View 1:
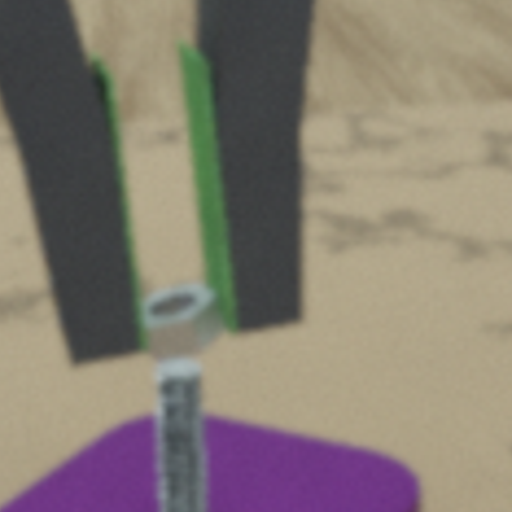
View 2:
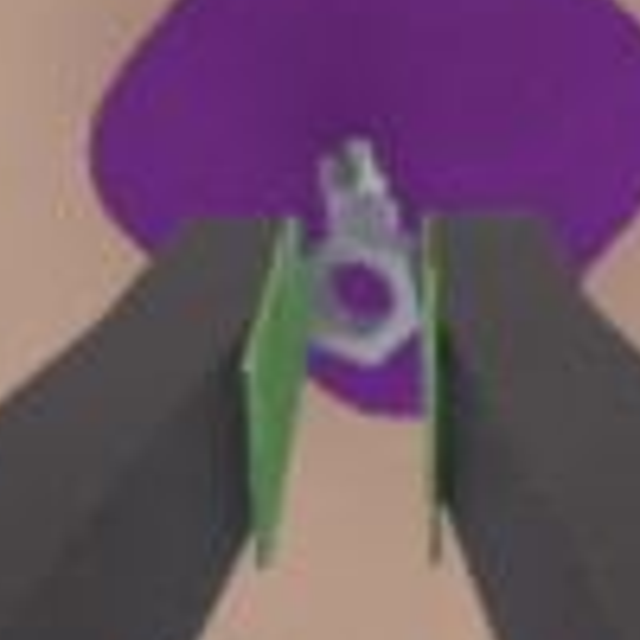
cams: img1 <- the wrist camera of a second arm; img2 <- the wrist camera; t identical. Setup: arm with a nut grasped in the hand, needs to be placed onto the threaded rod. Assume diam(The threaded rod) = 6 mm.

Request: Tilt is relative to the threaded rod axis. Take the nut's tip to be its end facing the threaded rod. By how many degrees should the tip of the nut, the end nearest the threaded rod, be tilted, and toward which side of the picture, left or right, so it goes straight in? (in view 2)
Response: 15° to the left
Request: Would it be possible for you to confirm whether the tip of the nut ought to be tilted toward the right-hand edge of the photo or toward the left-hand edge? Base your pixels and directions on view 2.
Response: It ought to be tilted toward the left-hand edge.
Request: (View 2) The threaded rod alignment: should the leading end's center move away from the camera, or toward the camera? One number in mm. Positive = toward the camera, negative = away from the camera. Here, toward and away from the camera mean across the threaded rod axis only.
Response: +4
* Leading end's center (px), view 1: (184,340)
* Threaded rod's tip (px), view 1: (178,367)
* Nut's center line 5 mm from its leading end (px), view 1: (173,305)
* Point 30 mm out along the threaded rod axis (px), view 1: (171,138)
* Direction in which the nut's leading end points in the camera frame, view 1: [0.27, 0.92, 0.29]
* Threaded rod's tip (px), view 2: (362,222)
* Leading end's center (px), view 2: (368,280)
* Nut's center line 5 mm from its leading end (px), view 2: (356,299)
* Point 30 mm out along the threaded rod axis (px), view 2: (386,334)
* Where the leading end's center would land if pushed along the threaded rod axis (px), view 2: (365,264)
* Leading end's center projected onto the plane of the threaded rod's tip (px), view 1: (185,378)
